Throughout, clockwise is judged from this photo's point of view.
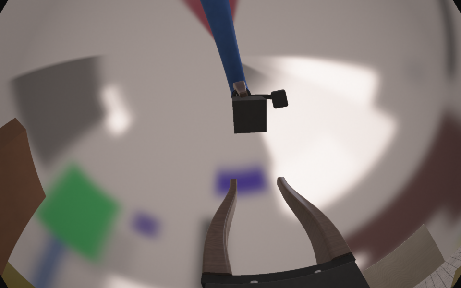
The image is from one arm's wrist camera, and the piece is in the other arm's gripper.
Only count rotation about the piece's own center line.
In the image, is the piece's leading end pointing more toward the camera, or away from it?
Toward
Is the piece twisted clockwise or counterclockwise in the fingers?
Clockwise
